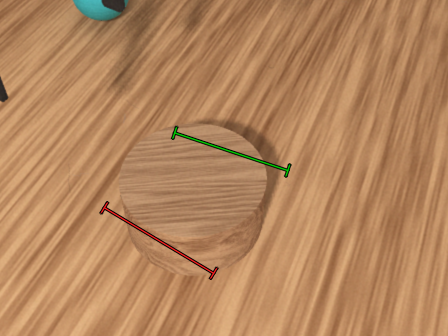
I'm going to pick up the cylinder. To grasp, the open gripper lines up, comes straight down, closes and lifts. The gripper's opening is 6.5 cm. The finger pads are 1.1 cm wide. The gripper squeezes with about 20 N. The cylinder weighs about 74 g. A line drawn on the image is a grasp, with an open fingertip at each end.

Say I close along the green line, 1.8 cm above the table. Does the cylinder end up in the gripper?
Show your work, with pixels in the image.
Open fingertips: [174, 132] and [287, 170]
Way in: clear.
The fingers overlap it by 1.5 cm from their tips.
They only catch its edge, so the first finger pushes it aside.
Answer: No
